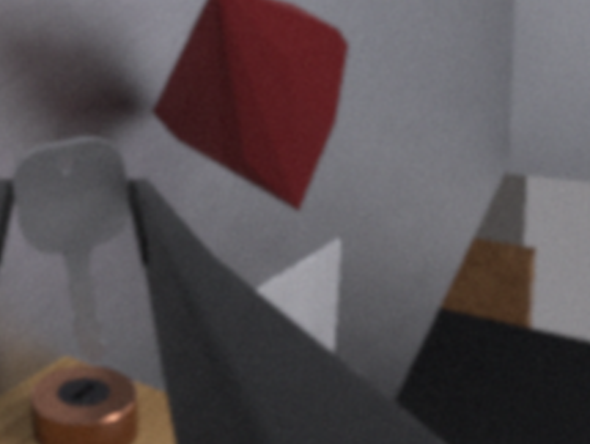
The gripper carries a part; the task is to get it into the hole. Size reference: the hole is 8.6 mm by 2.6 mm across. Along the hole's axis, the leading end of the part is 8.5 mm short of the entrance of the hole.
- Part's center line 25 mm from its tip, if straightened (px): x=91, y=266
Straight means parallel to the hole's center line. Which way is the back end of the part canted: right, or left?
It's canted left.
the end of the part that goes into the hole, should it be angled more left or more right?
left
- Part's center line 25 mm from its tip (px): x=83, y=272
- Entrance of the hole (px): x=83, y=391
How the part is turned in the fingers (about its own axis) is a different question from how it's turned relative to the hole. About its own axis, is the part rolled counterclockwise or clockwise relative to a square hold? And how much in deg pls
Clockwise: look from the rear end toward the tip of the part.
Hard to tell from this view: probably between 3.0° counterclockwise and 41.0° counterclockwise. I'd look again from closer, or from another side.
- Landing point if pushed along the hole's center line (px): x=97, y=389
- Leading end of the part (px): x=96, y=359
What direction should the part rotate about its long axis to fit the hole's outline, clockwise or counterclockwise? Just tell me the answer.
Counterclockwise
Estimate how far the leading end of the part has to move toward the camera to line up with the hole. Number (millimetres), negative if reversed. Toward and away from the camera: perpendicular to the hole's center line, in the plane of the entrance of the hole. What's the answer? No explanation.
1
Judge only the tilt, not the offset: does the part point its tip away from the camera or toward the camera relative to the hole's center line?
Away
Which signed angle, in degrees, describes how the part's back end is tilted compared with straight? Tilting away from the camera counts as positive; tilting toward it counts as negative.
-5.8°
